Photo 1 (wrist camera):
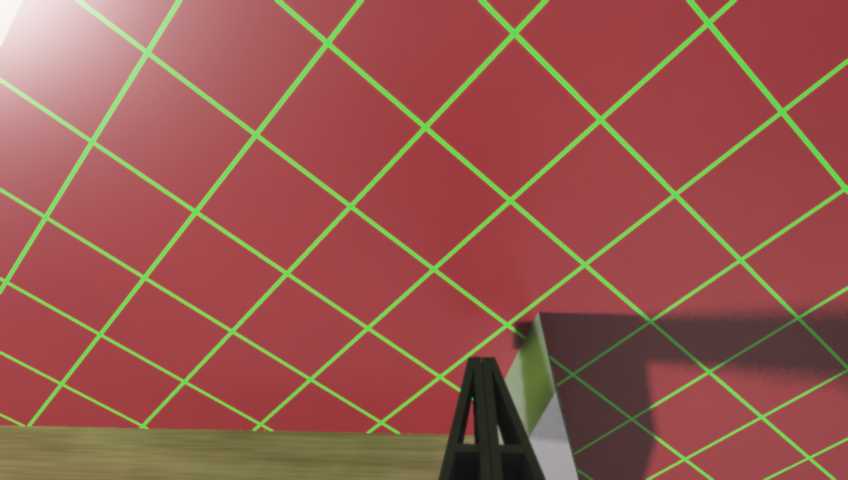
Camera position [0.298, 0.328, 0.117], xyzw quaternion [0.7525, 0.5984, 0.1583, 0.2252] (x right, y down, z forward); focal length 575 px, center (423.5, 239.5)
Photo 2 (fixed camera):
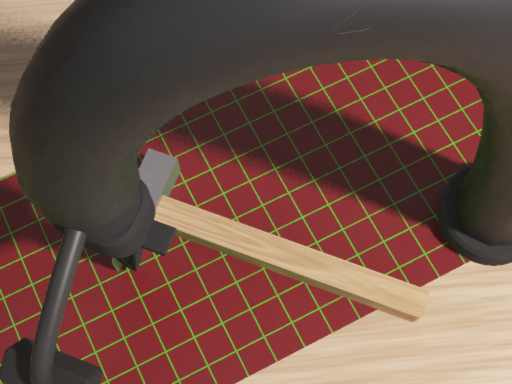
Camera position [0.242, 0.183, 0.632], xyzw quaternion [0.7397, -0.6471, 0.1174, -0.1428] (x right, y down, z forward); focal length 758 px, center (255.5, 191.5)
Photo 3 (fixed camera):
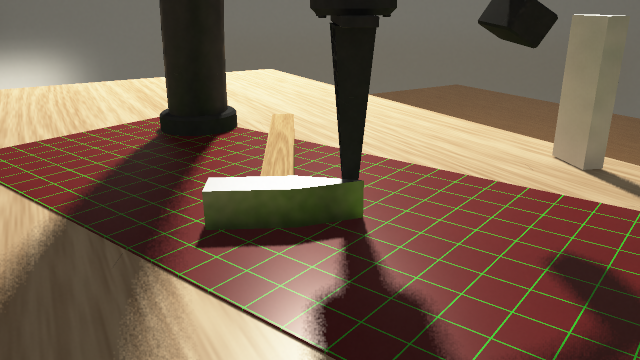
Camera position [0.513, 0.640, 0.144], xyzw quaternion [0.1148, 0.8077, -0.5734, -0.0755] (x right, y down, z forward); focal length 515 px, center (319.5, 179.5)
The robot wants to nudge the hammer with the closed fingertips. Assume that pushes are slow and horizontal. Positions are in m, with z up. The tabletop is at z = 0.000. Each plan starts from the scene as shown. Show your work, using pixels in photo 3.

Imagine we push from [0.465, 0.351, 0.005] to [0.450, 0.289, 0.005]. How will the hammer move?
Center of mass: [272, 193]
Path: [271, 234] to [274, 197]
Looking along the push, its line passes 0.001 m right of the center of mass.
That leaves almost no lever to turn it.
Answer: It slides along with almost no turn.

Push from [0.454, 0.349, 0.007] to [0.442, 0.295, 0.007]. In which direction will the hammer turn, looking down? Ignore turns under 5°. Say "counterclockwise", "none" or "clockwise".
Center of mass: [272, 193]
Path: [287, 228] to [287, 197]
Looking along the push, its line passes 0.011 m right of the center of mass.
Pushing on the right turns it counterclockwise.
Answer: counterclockwise

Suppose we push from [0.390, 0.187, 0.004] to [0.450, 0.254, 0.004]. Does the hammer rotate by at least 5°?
Center of mass: [272, 193]
Path: [316, 154] to [266, 184]
Looking along the push, its line passes 0.027 m right of the center of mass.
Pushing on the right turns it counterclockwise.
Answer: Yes.

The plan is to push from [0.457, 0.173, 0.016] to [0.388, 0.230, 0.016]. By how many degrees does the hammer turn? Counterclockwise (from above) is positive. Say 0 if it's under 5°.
Center of mass: [272, 193]
Path: [243, 144] to [332, 154]
Looking along the push, its line passes 0.096 m left of the center of mass.
Pushing on the left turns it clockwise.
Answer: -32
